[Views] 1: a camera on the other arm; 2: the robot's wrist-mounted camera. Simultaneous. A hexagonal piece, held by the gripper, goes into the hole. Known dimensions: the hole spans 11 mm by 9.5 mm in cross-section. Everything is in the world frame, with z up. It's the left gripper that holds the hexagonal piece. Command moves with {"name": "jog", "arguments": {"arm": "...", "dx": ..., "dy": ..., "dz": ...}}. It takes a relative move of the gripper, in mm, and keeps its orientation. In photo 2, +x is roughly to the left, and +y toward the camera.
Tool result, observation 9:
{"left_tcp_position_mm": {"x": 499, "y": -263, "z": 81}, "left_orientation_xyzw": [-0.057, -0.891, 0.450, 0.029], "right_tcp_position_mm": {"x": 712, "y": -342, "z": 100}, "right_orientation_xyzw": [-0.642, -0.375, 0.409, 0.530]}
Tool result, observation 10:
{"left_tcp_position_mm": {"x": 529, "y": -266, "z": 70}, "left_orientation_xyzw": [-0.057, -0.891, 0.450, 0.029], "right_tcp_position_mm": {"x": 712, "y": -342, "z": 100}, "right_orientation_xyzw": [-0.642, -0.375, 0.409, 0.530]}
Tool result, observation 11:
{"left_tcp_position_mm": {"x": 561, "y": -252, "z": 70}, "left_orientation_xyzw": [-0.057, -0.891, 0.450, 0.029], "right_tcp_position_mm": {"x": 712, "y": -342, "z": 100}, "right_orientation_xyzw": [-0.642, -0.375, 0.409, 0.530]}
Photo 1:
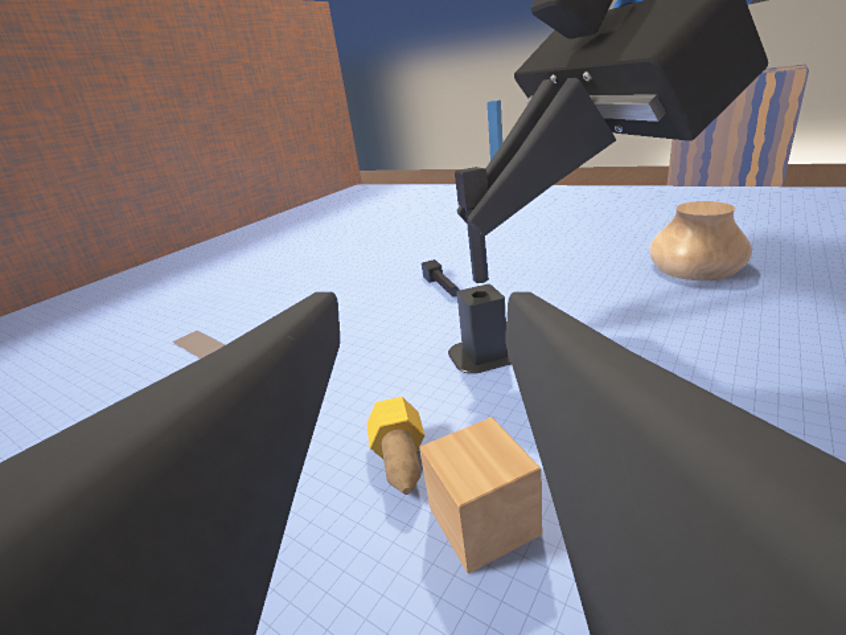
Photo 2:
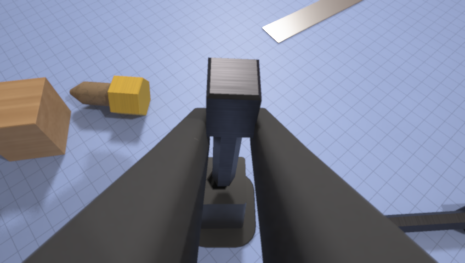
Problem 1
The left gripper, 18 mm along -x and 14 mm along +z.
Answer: {"name": "jog", "arguments": {"arm": "left", "dx": -18, "dy": 0, "dz": 14}}
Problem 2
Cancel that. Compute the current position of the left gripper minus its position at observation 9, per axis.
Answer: {"x": 62, "y": 11, "z": -11}
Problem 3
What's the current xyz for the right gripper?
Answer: {"x": 712, "y": -342, "z": 100}
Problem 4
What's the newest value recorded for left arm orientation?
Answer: [-0.057, -0.891, 0.450, 0.029]
